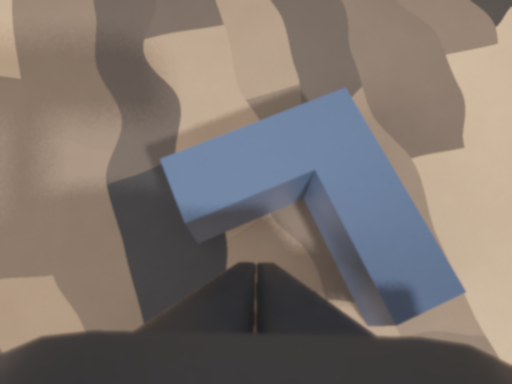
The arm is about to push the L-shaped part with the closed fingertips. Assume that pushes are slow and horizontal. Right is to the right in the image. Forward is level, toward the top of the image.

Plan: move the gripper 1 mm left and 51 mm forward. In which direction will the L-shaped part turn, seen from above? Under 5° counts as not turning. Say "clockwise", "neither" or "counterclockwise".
clockwise

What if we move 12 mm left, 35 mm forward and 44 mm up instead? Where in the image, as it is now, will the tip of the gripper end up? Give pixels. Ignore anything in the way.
(207, 93)

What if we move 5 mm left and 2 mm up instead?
(241, 266)
